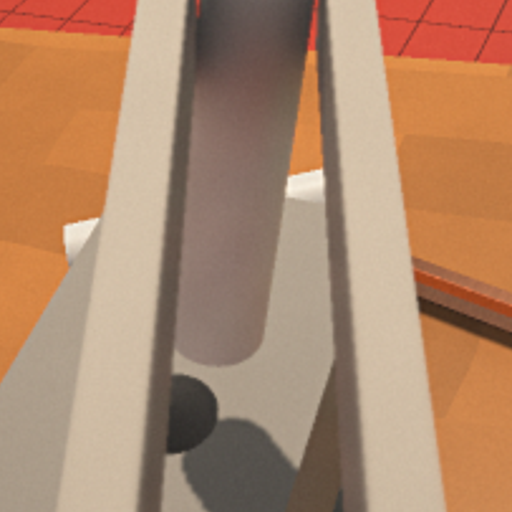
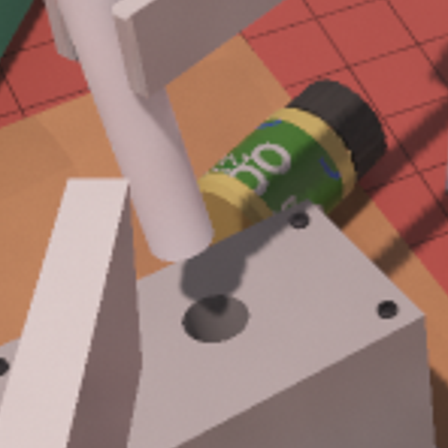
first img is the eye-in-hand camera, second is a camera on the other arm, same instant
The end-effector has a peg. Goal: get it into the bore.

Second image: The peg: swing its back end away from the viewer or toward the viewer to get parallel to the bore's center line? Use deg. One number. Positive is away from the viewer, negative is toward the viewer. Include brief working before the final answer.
If it were straight, the peg would be seen about 48° from end-on
It's seen about 51° from end-on
Its back end leans 51 - 48 = 3° away from the viewer, so its leading end points toward the viewer
Answer: -3

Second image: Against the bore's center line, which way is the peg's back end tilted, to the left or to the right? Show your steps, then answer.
Leading end at (181, 239)
50 mm back along its center line: (108, 34)
If it were straight, that would be at (138, 36)
The difference has a component of 28.5 px to the left
At about 5.68 px/mm, that's 28.5 / 5.68 = 5.0 mm
Its back end leans asin(5.0 / 50) = 6° that way, so its leading end points to the right
Answer: Left

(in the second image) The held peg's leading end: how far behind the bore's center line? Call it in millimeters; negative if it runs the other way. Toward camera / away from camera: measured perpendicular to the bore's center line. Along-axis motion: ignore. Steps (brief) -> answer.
The second image: leading end at (181, 239), bore at (215, 318)
The first image: leading end at (215, 328), bore at (170, 412)
Let g be the gap along the axis, d the offset away from the second image's camera, and s the offset to the right in the second image
s ≈ -3.4 mm
In the second image it looks 17.0 mm out along the axis: 0.71 g + 0.71 d = 17.0
In the first image it looks 9.9 mm out along the axis: 0.61 g - 0.55 d - 0.57 s = 9.9
Solving: g = 18.2 mm, d = 5.7 mm
Answer: +5.7

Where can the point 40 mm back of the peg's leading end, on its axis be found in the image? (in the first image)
(246, 82)

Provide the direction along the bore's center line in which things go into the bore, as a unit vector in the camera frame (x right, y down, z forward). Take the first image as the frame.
[-0.04, 0.84, 0.54]

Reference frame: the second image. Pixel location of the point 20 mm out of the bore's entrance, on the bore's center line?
(201, 248)

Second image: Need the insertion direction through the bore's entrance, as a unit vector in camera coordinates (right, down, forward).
[0.04, 0.72, 0.70]

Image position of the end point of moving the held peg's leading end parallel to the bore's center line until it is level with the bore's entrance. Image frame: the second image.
(195, 302)

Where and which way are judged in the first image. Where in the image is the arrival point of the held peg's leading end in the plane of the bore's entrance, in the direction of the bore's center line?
(217, 417)
